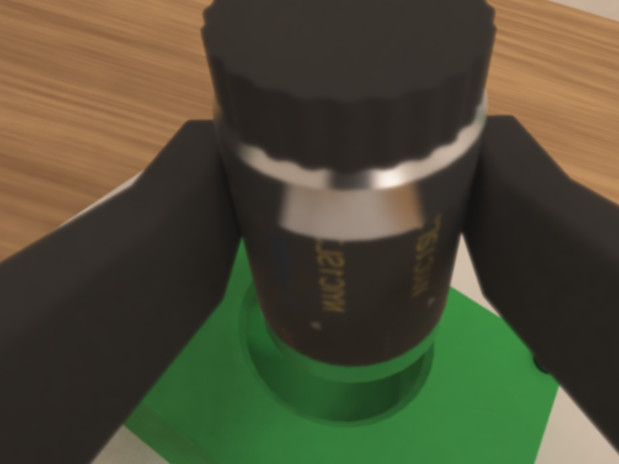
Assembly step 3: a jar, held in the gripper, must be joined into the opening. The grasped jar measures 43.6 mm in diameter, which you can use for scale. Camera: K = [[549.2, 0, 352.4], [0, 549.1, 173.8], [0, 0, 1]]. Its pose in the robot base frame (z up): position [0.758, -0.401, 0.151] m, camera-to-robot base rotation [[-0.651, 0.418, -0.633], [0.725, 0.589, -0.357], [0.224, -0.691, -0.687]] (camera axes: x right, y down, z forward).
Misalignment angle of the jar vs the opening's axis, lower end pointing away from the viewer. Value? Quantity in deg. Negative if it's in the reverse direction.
5
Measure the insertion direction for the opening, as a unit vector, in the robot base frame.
[0.00, 0.00, -1.00]
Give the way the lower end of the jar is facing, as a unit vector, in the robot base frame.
[-0.17, 0.16, -0.97]
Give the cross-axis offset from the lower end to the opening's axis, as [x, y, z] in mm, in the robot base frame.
[-1.0, -1.0, 0.0]
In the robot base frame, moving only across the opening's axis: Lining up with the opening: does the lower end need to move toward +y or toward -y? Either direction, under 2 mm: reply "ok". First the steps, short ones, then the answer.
Move to the right ≈ -0.6 mm, along [-0.39, 0.92, 0.00]
Move away from the viewer ≈ 1.3 mm, along [-0.92, -0.39, 0.00]
y: -0.6 × 0.92 + 1.3 × -0.39 = -1.1 mm
Final answer: ok
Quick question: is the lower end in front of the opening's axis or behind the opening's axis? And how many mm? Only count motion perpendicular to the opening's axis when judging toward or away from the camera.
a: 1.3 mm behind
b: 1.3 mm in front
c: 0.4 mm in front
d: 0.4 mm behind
b
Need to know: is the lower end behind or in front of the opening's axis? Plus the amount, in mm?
In front, 1.3 mm
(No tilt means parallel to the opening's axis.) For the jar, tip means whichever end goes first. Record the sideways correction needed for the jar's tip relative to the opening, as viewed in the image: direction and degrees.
Left, 12°
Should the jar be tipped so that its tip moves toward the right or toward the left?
Its tip should move toward the left.
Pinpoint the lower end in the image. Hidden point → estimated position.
[353, 297]
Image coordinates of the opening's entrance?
[339, 324]
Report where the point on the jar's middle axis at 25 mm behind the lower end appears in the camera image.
[352, 233]
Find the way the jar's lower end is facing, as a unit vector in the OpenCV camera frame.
[0.01, 0.70, 0.72]
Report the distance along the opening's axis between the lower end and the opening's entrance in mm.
15.5 mm
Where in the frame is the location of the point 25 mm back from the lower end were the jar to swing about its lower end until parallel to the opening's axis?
[379, 233]
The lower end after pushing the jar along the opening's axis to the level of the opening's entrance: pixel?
[339, 329]
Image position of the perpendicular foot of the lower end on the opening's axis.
[352, 292]
